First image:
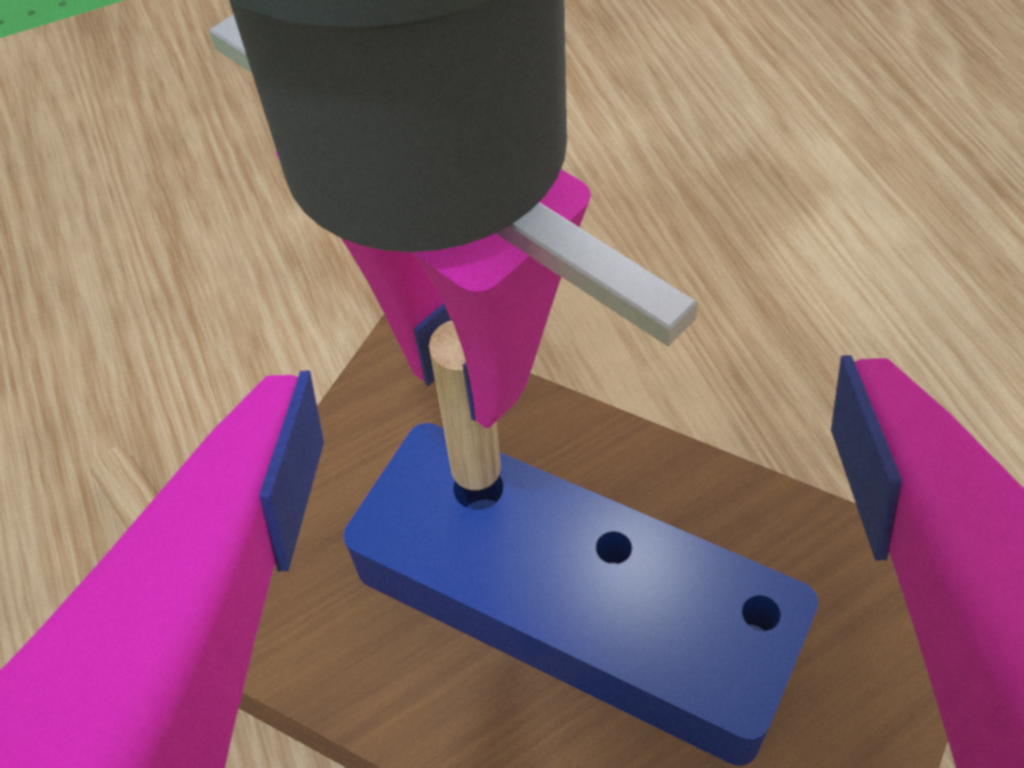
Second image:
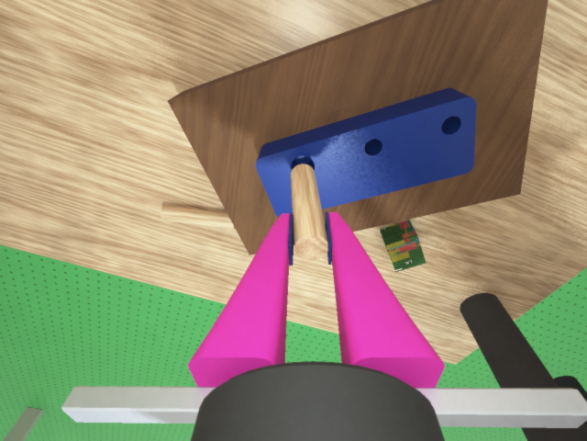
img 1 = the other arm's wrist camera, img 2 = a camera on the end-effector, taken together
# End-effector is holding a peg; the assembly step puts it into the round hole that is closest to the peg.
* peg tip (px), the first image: (475, 467)
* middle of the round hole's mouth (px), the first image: (478, 487)
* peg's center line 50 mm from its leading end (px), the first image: (464, 381)
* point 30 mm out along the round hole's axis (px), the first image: (469, 436)
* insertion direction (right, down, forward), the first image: [0.06, 0.55, 0.83]
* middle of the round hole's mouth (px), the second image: (302, 167)
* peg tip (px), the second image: (302, 175)
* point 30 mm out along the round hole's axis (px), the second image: (302, 189)
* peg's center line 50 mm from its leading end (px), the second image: (308, 223)
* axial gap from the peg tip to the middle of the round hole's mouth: 12.2 mm
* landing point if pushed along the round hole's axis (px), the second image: (302, 166)
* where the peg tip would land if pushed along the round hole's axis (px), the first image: (479, 486)
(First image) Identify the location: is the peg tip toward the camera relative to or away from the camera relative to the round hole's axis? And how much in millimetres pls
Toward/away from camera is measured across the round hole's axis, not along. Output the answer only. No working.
away, 0.2 mm
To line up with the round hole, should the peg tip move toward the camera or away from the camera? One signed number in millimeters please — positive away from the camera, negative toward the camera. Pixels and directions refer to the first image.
-0.2
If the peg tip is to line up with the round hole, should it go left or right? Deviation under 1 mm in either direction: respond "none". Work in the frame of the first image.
none
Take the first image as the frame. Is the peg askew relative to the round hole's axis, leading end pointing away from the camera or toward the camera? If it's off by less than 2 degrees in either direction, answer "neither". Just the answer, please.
away
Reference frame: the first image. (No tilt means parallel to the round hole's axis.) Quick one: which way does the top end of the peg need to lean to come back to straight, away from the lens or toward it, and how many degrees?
Away from the lens, 4°
